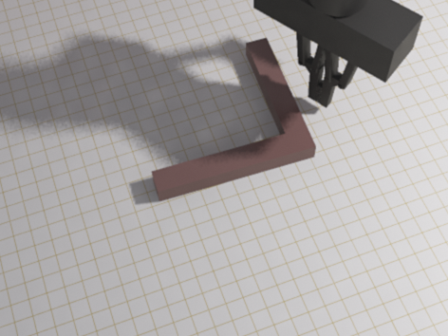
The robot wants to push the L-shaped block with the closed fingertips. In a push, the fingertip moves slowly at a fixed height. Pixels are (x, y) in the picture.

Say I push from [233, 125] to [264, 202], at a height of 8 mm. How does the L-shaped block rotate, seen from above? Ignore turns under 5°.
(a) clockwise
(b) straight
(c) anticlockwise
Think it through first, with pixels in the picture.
In the picture, it goes mostly down.
The center of mass is at [252, 130].
The push's line passes left of the center of mass.
Pushing down, left of the center of mass, turns it counterclockwise.
Answer: c
